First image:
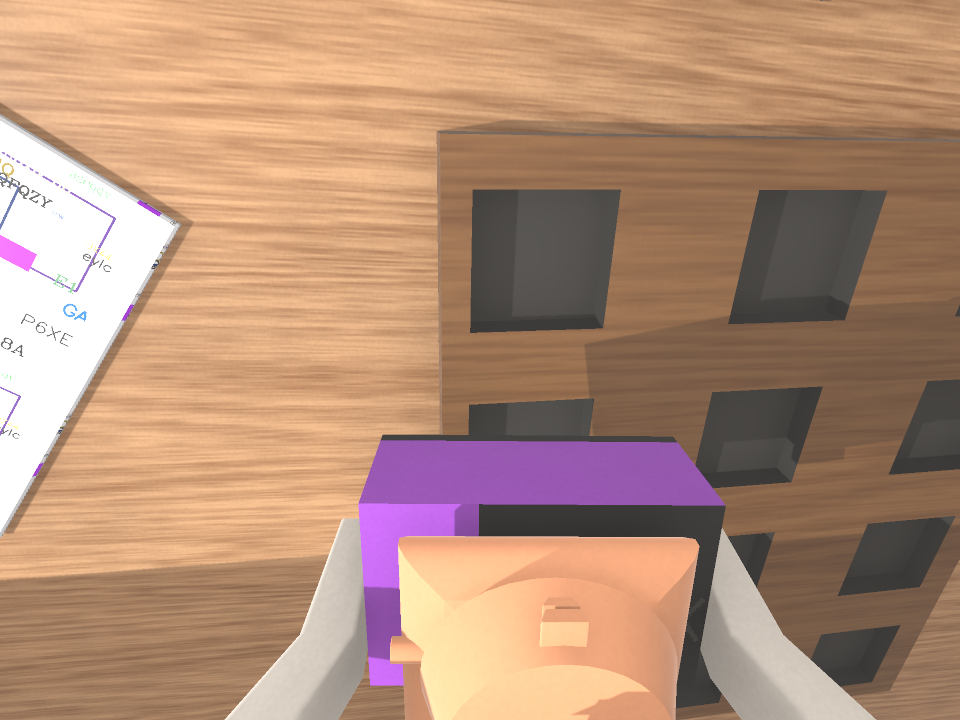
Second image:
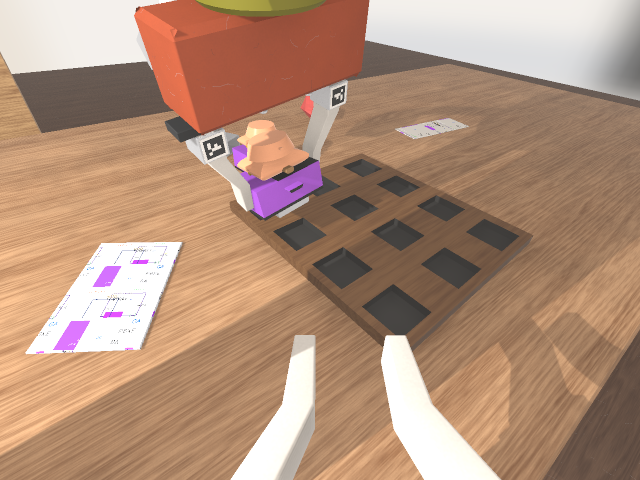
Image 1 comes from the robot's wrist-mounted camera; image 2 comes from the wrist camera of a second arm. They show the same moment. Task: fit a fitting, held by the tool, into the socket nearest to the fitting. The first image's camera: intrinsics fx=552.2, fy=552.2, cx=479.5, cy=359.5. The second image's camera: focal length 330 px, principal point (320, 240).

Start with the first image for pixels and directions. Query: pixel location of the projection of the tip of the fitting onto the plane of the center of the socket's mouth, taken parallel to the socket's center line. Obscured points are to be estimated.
(499, 426)
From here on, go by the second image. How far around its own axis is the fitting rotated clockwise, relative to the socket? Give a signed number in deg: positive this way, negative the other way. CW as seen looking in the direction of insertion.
0.0
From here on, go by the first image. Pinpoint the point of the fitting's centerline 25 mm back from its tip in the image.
(533, 572)
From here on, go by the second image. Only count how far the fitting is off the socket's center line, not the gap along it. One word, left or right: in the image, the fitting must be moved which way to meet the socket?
right
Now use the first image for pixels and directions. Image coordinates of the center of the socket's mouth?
(528, 454)
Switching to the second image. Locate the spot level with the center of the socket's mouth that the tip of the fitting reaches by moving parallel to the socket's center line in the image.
(285, 231)
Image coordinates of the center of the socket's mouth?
(299, 233)
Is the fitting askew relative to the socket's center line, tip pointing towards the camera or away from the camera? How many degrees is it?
1.3 deg towards
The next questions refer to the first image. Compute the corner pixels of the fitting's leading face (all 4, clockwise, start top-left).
(456, 436), (591, 437), (582, 551), (456, 550)
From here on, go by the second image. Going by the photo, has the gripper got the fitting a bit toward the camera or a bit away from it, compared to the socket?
A bit away from the camera, 3 mm.
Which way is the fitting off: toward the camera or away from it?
Away from the camera, 3 mm.
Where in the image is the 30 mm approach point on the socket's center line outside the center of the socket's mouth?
(299, 204)
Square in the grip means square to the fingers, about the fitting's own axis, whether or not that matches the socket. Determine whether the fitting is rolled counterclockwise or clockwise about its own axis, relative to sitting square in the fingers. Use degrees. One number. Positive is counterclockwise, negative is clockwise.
0.0
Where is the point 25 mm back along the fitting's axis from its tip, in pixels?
(277, 177)
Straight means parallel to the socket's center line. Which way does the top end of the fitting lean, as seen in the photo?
Left
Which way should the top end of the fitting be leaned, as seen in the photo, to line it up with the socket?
Right
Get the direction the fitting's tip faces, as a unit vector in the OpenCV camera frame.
[0.15, 0.77, 0.62]
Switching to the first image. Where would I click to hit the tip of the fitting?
(521, 496)
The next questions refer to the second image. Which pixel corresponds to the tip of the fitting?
(284, 203)
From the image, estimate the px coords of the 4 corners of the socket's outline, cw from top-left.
(272, 231), (303, 217), (327, 235), (296, 251)
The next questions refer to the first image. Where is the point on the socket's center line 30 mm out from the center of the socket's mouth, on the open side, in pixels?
(557, 529)
